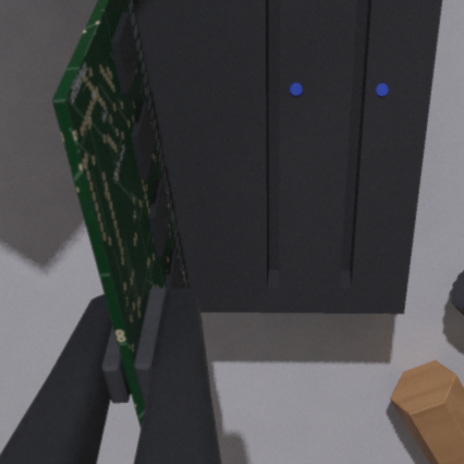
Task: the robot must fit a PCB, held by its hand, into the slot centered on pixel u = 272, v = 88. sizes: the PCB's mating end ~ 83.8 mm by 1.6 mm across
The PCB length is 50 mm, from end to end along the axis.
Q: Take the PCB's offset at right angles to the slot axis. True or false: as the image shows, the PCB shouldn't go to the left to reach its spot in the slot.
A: True
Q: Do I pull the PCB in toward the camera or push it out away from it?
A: Pull it in toward the camera, 23.6 mm.
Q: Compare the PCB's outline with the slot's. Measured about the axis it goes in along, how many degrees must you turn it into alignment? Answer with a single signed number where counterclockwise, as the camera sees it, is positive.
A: -5 degrees
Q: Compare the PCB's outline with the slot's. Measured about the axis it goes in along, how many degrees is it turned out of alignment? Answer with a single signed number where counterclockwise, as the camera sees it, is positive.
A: +5 degrees
